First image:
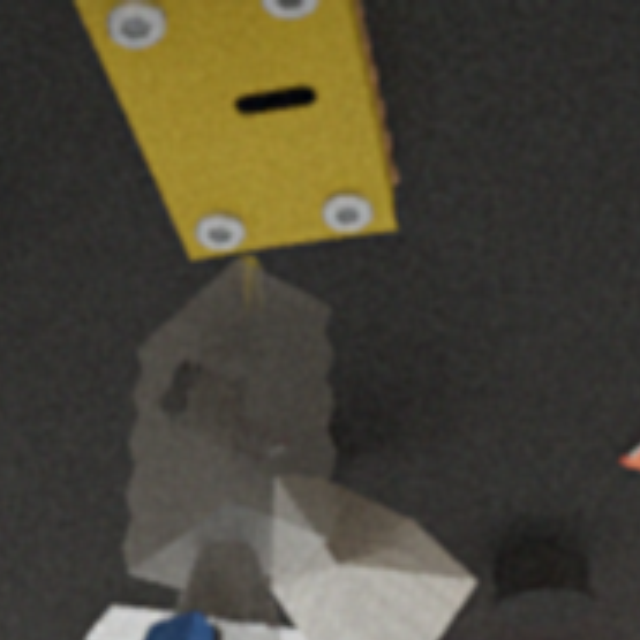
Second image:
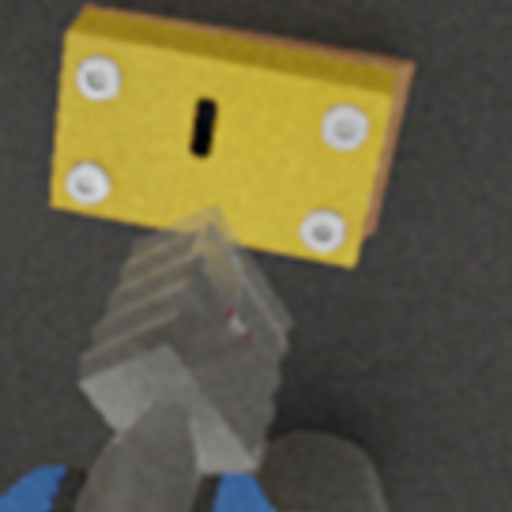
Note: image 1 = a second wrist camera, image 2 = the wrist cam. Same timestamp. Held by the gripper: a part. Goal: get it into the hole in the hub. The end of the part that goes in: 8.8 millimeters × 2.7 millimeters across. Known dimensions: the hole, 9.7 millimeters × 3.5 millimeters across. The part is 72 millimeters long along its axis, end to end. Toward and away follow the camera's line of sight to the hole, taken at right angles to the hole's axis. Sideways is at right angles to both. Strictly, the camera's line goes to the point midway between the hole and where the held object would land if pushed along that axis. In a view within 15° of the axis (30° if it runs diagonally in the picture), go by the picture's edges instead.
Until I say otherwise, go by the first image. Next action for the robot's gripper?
Twist the part 39 deg clockwise, as seen from its rear end. Shift the part 4.3 mm right and 8.7 mm towards the camera. Then push it straight in.
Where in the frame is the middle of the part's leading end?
[233, 273]
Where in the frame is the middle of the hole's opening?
[275, 100]
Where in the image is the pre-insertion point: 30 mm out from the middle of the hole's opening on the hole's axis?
[274, 282]
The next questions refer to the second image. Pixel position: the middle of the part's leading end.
[224, 250]
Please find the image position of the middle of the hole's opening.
[203, 128]
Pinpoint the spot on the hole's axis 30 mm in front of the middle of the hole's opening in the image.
[157, 231]
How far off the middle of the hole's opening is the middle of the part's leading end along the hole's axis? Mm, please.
20.8 mm
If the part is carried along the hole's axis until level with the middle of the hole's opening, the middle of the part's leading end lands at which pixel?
[248, 178]
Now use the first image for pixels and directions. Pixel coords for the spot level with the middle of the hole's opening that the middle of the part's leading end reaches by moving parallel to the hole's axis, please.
[237, 153]
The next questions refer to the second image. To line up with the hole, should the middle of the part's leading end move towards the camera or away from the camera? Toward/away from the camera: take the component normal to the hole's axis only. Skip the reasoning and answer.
towards
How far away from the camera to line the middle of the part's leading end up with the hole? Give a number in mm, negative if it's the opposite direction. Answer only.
-4.7
